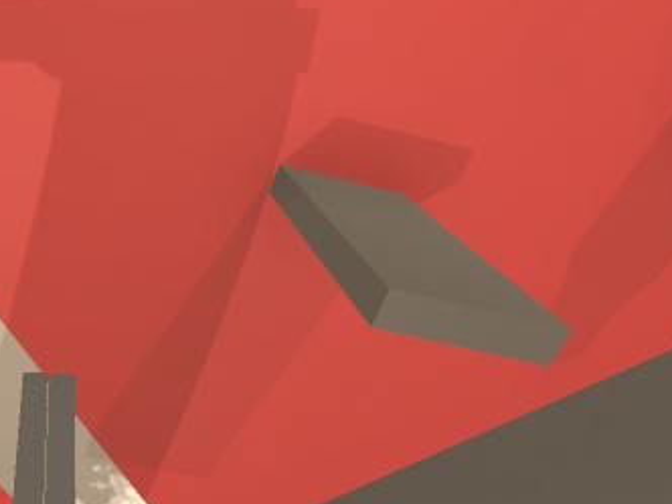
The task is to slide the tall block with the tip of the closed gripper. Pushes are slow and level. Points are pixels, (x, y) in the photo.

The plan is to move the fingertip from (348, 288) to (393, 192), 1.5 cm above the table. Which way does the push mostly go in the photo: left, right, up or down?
up

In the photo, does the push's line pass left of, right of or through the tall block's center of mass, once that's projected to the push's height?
Right of it

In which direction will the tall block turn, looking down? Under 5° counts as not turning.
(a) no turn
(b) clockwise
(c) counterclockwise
c
